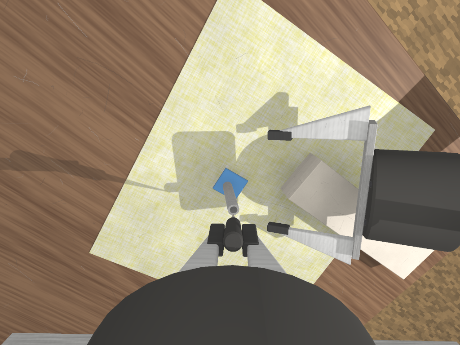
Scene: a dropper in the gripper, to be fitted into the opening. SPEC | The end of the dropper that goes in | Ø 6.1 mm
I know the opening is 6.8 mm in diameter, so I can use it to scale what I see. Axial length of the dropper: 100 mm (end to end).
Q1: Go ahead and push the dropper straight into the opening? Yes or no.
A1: No. Tilt the dropper's tail end 22° to the far side, pivoting on its tip. Shift the dropper 1 mm right and 3 mm to the near side. Then slide it straight in.
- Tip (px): (233, 214)
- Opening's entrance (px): (233, 209)
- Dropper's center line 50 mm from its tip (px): (233, 224)
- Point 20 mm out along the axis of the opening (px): (236, 221)
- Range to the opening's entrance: 23.4 cm
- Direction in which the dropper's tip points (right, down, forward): [0.01, 0.03, 1.00]
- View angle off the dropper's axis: 8°
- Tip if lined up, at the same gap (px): (233, 211)
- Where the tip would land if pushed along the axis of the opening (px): (233, 213)
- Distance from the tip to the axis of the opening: 3 mm
